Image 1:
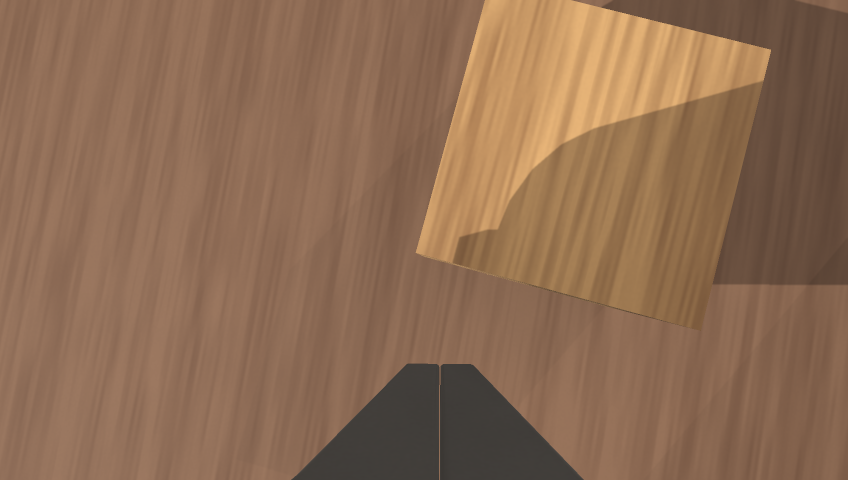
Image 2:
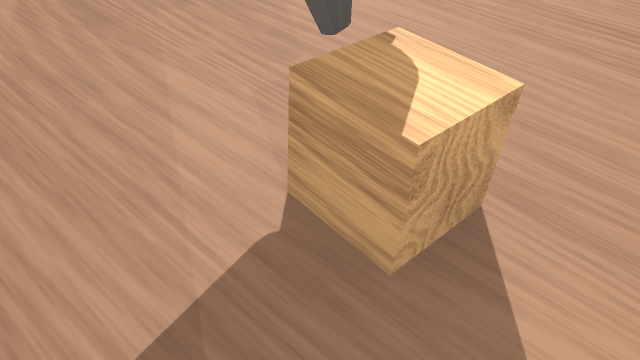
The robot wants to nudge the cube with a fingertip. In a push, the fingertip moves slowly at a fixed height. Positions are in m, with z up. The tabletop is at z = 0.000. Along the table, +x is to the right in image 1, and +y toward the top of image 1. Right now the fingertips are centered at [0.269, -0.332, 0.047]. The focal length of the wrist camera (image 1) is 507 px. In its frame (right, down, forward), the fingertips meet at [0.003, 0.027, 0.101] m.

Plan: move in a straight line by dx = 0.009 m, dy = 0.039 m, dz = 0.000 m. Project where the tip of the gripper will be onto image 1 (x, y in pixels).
[484, 184]

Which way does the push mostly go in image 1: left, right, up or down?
up

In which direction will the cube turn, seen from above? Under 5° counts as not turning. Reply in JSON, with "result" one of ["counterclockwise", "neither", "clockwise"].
{"result": "clockwise"}
